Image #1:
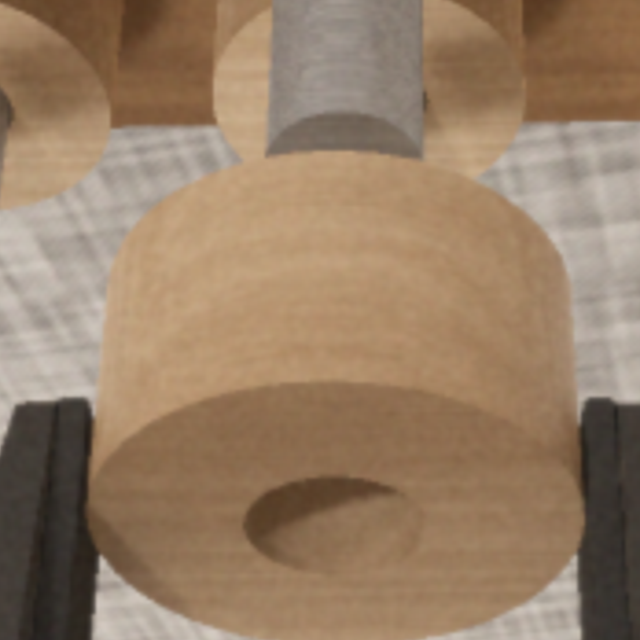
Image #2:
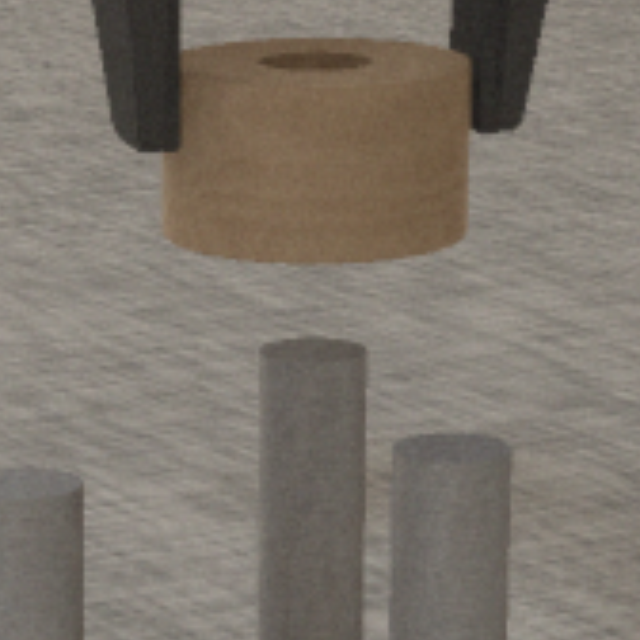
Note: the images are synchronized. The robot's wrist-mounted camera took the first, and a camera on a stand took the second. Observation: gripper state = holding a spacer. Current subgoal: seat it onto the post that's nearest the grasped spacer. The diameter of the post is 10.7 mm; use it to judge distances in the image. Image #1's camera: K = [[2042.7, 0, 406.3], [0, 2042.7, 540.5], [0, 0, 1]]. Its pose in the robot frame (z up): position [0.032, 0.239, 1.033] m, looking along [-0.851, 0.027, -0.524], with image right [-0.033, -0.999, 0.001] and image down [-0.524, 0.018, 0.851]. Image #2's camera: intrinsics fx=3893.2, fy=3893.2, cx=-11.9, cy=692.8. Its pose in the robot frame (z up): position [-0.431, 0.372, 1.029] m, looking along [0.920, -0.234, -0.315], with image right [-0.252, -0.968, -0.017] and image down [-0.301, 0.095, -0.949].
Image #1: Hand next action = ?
It's lined up and straight, so guide it straight on.
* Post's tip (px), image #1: (344, 167)
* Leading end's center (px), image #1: (340, 306)
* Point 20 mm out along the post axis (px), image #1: (339, 408)
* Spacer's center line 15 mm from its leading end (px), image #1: (336, 500)
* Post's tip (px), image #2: (312, 350)
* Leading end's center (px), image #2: (314, 233)
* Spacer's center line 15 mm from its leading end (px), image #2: (315, 81)
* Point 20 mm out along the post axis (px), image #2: (314, 150)
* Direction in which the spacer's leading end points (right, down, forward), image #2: [0.02, 0.95, 0.31]
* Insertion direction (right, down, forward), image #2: [0.02, 0.95, 0.31]
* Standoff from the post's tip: 11.8 mm
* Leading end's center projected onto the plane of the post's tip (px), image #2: (313, 350)
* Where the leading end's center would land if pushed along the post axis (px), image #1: (343, 169)
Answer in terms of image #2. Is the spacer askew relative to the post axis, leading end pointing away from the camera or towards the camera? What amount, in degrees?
0°
